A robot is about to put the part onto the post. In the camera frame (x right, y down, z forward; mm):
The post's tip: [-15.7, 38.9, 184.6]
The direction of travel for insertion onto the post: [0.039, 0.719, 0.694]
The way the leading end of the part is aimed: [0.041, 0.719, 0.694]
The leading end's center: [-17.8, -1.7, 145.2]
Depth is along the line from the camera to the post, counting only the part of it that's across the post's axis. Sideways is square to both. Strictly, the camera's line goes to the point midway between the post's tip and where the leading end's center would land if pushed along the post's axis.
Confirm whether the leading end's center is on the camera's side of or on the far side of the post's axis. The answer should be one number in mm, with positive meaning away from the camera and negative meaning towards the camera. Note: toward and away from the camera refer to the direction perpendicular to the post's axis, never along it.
-0.1
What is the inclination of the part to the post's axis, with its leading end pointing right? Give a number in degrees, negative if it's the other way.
0
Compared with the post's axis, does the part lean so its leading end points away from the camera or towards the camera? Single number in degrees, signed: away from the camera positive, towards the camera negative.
0
